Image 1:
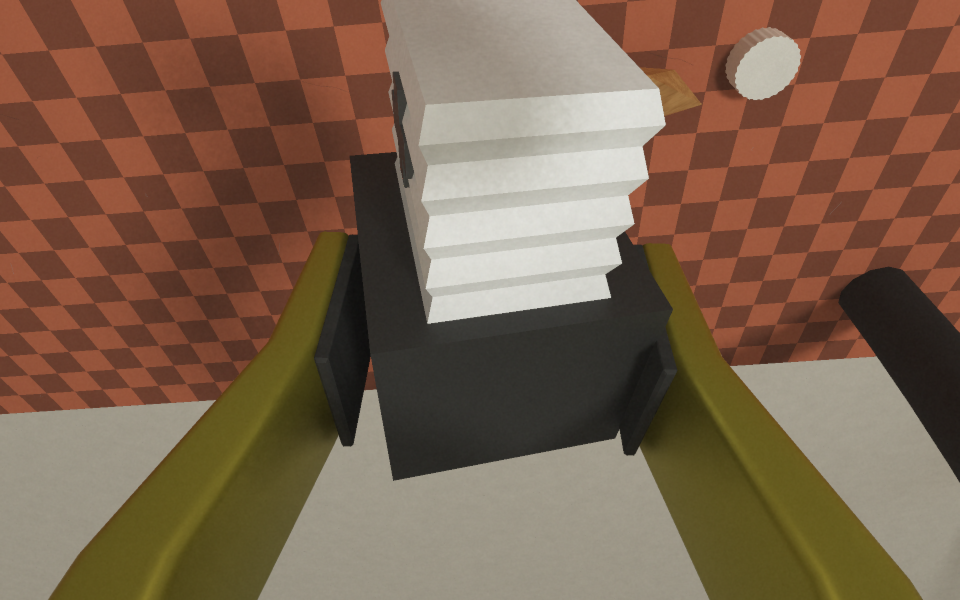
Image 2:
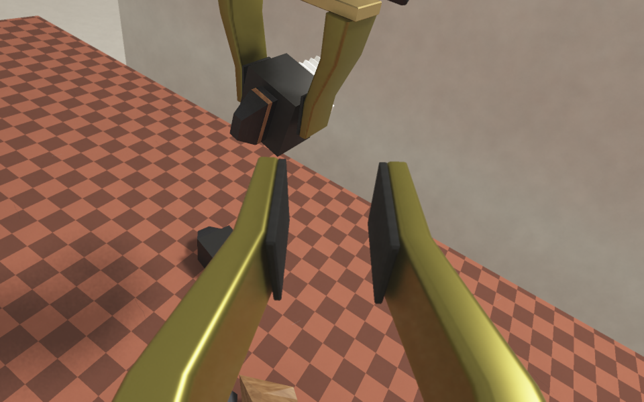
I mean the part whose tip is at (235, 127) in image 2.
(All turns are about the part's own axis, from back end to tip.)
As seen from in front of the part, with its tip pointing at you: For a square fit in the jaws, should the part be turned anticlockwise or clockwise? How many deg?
14° anticlockwise

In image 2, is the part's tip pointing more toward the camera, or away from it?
toward

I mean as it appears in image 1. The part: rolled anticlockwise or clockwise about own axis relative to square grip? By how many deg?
14° anticlockwise

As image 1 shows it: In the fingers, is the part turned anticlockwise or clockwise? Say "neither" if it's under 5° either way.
anticlockwise
